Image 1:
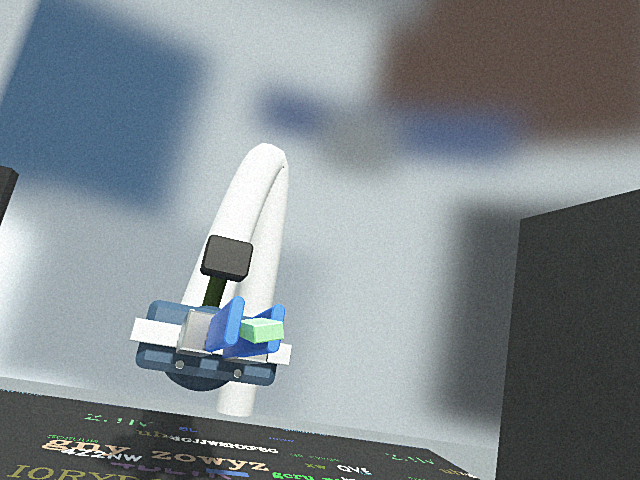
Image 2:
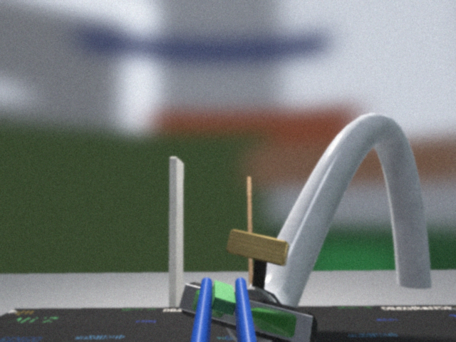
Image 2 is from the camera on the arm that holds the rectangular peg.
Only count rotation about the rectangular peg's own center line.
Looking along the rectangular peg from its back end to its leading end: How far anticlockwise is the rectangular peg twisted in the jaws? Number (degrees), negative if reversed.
-17
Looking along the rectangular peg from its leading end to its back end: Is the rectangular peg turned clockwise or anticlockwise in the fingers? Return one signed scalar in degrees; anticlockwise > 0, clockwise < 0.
17
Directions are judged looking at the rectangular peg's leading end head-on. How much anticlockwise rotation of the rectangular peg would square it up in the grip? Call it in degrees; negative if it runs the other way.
-17
